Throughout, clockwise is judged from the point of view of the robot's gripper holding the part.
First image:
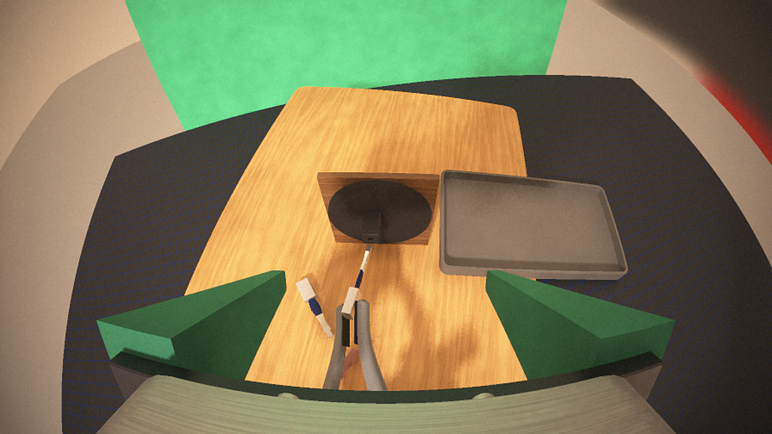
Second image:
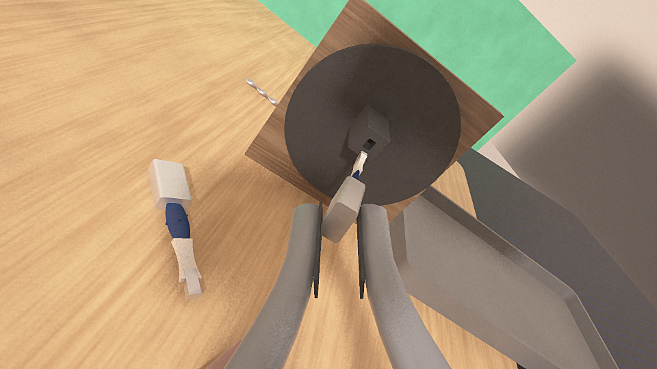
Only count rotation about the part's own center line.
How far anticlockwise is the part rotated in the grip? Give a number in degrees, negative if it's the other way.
-30
